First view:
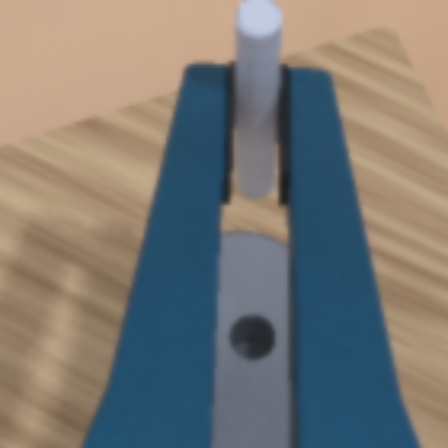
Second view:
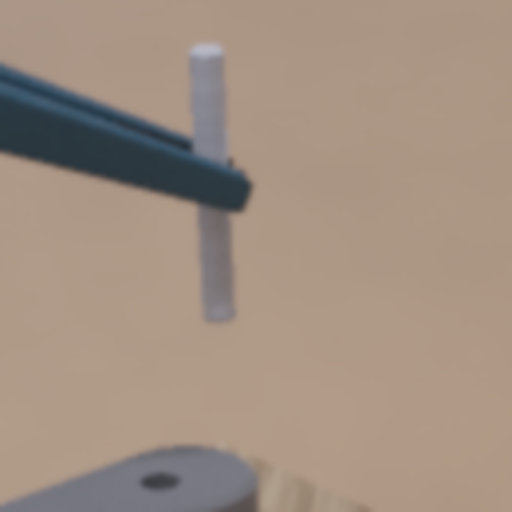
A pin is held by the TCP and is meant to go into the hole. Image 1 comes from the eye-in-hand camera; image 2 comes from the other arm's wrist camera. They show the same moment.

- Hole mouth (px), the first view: x=252, y=337
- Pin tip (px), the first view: x=255, y=182
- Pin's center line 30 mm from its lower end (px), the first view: x=258, y=23
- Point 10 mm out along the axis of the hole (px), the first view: x=257, y=301
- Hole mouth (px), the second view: x=160, y=481
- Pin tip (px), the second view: x=219, y=319
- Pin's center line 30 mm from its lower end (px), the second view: x=206, y=62
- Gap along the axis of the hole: 19.4 mm
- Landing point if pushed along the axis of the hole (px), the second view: x=224, y=468
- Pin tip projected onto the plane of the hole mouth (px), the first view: x=247, y=260

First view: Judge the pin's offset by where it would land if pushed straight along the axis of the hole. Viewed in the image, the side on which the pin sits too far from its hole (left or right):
Left

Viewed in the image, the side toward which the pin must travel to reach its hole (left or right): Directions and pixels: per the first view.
Right

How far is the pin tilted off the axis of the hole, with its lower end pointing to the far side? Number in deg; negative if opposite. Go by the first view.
0.1

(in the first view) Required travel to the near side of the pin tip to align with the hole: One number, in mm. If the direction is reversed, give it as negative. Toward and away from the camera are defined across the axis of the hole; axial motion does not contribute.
8.6

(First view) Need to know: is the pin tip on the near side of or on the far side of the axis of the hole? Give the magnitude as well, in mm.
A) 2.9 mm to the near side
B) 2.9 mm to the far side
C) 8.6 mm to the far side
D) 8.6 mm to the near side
C

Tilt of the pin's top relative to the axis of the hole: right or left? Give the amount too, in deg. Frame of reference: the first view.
Left, 2.3°
